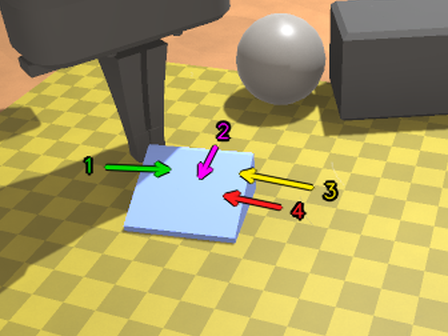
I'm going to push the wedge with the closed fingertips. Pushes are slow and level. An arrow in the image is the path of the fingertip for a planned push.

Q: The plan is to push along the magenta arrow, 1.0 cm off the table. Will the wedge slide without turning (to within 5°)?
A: Yes
